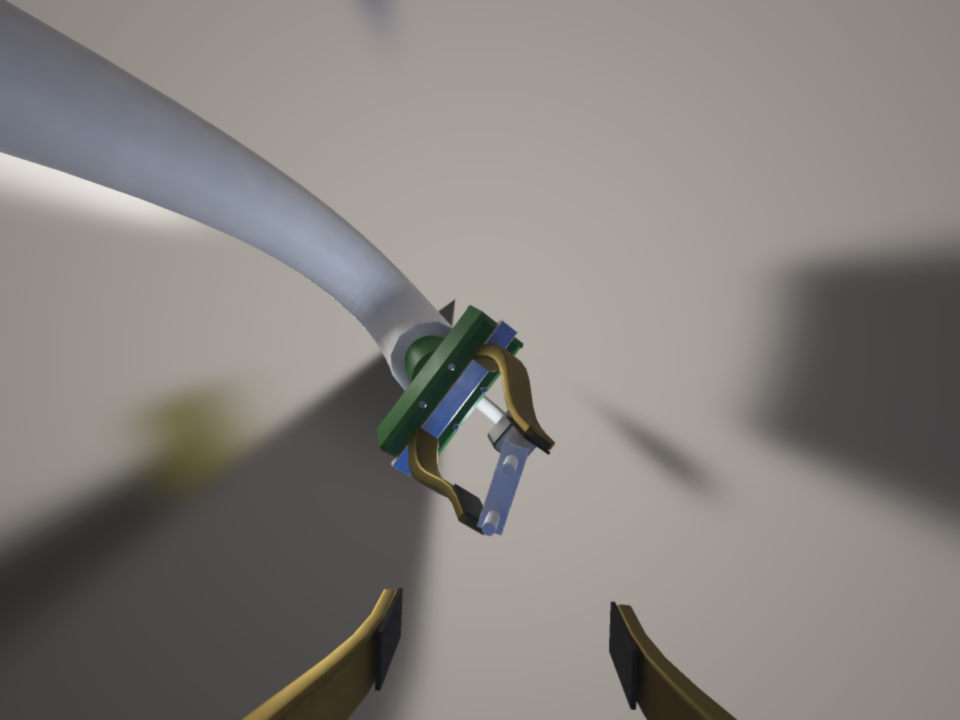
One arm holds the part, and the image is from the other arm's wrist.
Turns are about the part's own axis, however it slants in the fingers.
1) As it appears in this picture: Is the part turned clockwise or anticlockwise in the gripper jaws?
anticlockwise
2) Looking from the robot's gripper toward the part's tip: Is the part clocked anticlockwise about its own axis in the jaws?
no
